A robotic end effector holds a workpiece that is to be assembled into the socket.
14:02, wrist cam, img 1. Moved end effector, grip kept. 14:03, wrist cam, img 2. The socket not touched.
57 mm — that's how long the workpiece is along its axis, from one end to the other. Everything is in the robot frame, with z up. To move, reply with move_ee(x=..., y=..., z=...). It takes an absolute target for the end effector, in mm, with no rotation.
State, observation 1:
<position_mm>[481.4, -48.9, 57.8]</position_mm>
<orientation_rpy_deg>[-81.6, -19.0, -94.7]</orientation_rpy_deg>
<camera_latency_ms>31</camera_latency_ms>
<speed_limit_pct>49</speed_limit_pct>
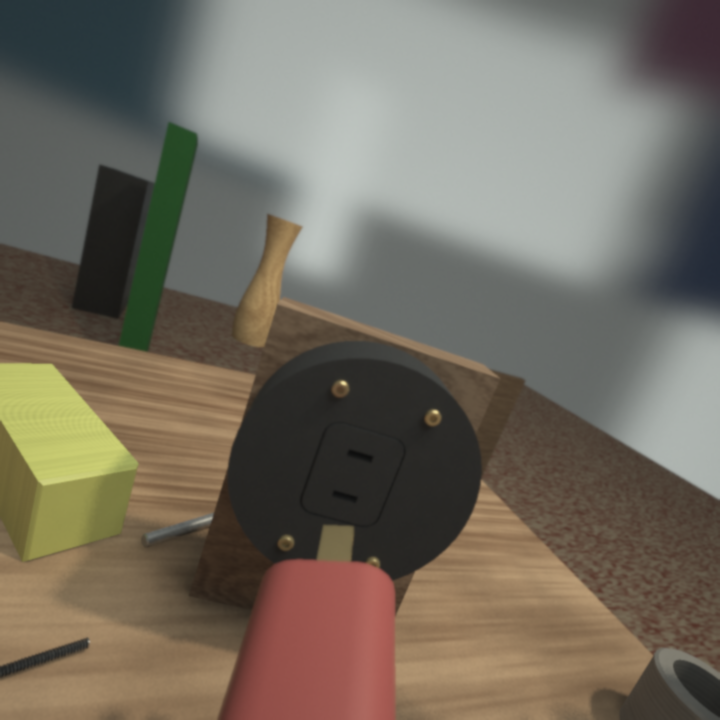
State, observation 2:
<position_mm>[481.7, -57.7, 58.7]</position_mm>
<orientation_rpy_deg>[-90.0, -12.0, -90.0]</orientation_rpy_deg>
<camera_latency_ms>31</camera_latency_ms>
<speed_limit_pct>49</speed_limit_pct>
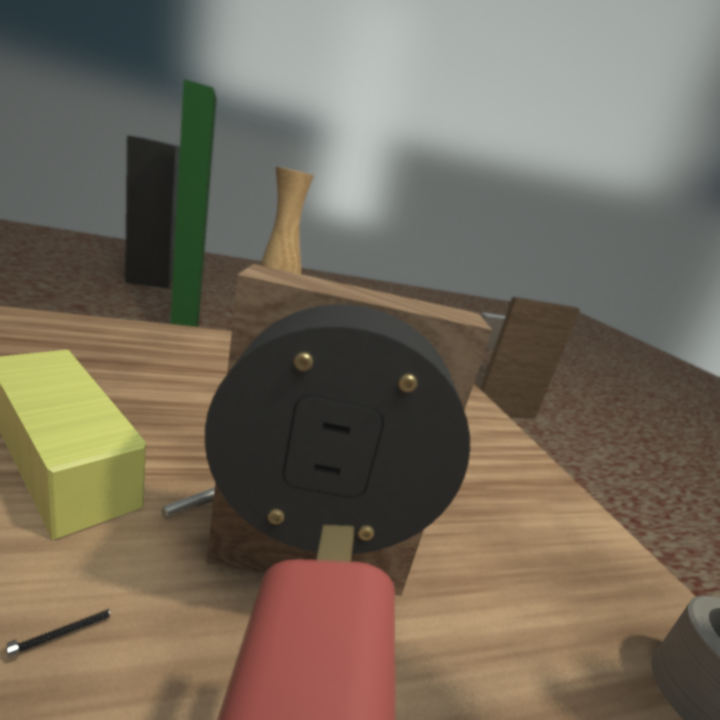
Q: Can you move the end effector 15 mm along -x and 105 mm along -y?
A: move_ee(x=466.7, y=-162.7, z=58.7)
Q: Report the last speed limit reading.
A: 49%
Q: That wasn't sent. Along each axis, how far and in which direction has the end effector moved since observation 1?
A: [0.3, -8.8, 0.9]
